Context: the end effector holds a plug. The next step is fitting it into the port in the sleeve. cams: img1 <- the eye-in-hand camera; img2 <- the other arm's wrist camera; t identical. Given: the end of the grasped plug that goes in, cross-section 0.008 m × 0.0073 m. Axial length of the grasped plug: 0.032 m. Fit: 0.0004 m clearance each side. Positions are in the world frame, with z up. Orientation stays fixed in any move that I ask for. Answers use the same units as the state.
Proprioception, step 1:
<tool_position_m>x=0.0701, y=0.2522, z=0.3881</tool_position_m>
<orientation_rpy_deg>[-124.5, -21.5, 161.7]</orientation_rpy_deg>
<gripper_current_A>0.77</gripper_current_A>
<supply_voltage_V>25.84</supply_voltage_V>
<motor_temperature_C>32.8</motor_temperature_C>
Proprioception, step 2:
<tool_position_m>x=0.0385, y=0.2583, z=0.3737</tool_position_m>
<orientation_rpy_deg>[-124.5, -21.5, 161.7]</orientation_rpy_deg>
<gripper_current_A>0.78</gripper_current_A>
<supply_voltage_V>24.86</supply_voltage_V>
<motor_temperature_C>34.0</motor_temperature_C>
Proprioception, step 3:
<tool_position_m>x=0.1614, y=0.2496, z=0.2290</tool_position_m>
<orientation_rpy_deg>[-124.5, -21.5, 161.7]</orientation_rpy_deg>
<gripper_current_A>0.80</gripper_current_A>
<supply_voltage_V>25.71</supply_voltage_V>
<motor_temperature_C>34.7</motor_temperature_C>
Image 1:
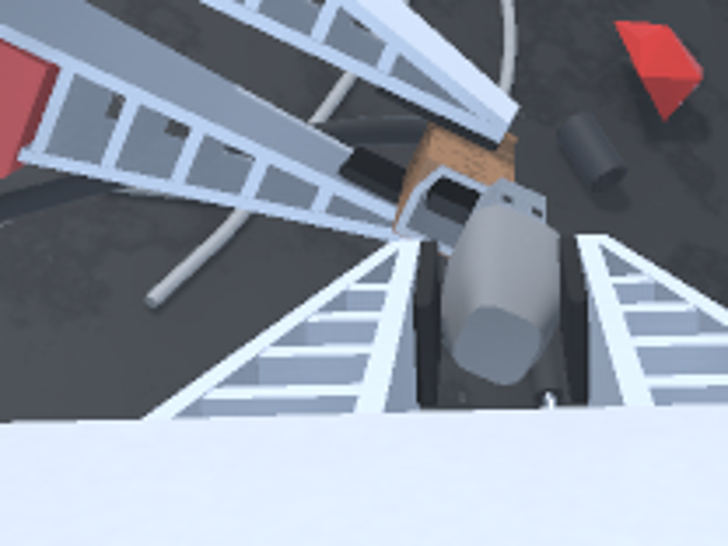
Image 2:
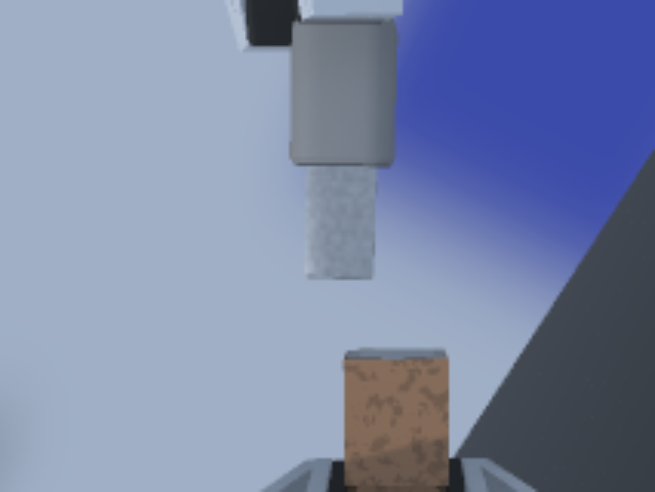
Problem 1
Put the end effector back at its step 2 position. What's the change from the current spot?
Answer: x=-0.1229, y=0.0087, z=0.1447
